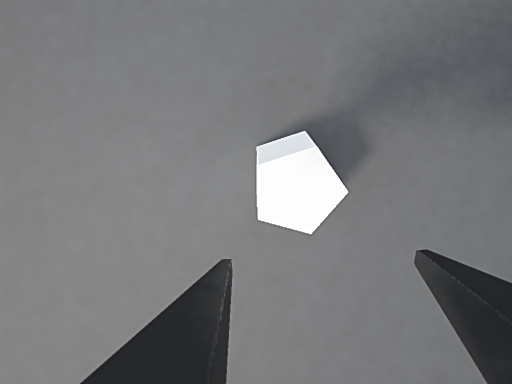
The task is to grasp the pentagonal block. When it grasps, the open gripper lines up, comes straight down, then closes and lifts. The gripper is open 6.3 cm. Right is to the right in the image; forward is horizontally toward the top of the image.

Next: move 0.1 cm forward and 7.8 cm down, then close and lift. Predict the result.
It's held firmly, and lifts cleanly.
